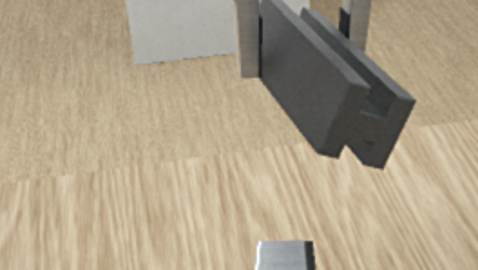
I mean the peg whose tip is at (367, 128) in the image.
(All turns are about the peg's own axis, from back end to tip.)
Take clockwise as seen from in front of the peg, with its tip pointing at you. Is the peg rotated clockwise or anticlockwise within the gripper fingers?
clockwise

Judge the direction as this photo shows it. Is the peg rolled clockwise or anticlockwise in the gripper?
clockwise

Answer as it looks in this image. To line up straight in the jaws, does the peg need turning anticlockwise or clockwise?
anticlockwise

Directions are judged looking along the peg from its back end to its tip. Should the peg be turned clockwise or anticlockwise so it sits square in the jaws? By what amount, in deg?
clockwise, 21.0°
